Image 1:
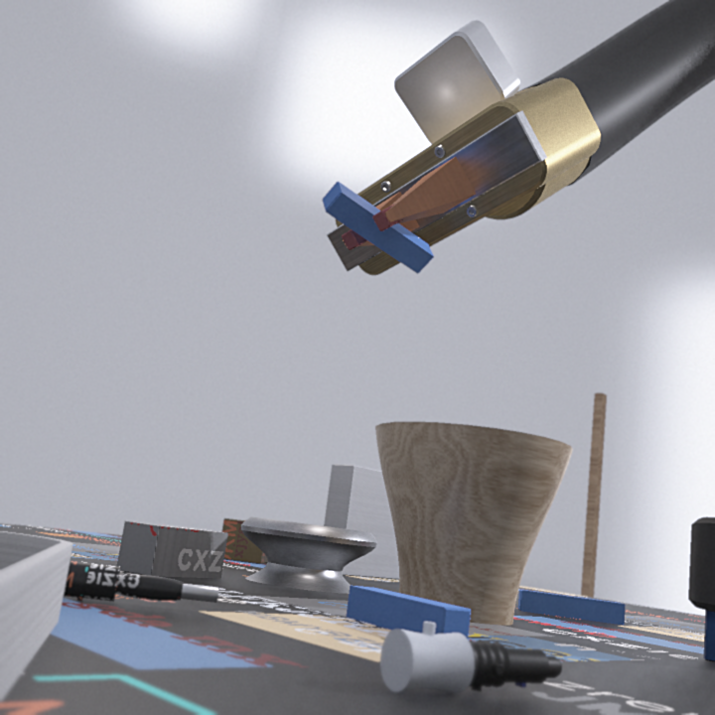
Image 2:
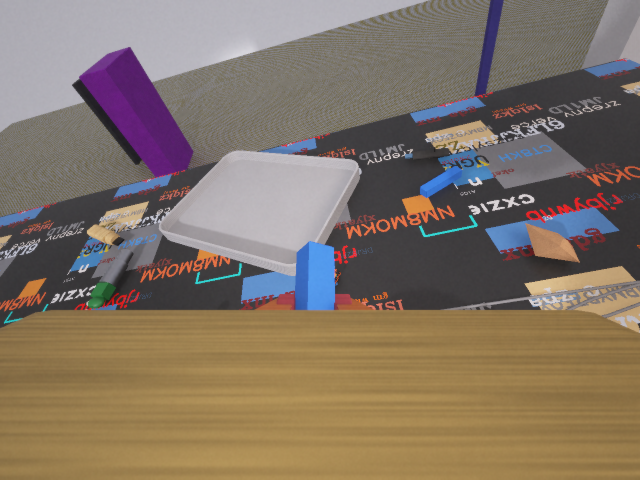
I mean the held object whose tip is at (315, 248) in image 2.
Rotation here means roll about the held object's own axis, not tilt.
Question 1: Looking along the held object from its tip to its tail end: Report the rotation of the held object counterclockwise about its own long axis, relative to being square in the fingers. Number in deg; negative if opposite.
28
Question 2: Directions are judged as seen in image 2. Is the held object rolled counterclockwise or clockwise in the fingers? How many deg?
28° clockwise
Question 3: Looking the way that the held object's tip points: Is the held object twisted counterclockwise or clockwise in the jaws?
Clockwise
